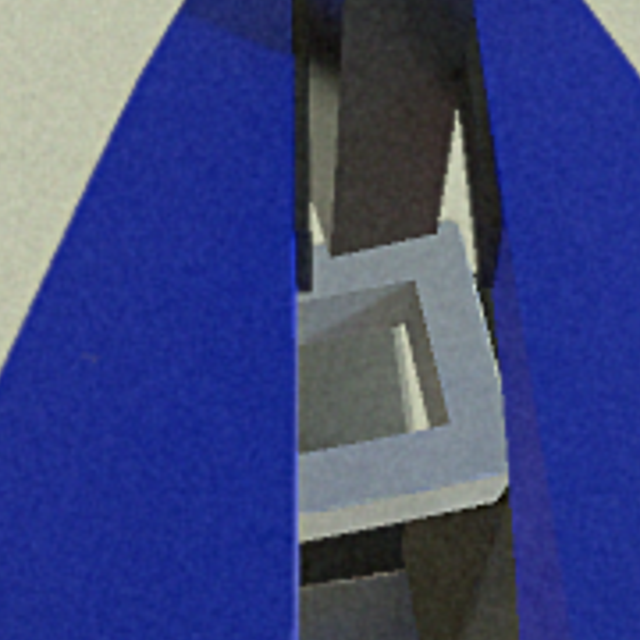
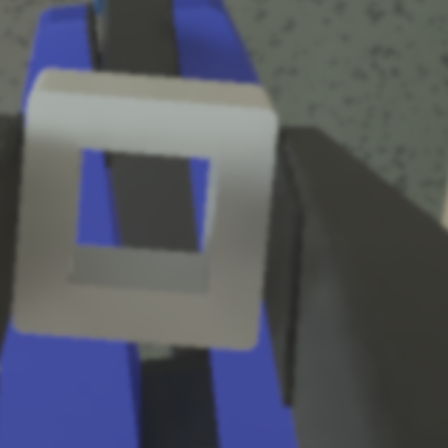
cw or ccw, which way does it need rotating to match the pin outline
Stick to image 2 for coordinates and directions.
cw
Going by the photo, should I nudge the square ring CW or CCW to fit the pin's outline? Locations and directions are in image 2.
Nudge it 3° CW.
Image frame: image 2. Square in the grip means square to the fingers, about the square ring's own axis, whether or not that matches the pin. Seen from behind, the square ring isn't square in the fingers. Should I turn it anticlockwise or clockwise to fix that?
anticlockwise
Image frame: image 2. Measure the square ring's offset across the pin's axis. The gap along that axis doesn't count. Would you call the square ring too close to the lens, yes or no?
No
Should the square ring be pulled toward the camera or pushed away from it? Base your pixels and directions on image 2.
pulled
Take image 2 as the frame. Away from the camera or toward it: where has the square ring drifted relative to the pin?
Away from it
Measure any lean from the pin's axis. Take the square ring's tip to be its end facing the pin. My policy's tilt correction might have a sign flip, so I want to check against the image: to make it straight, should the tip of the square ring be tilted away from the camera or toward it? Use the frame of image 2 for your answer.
The tip should be tilted toward the camera.
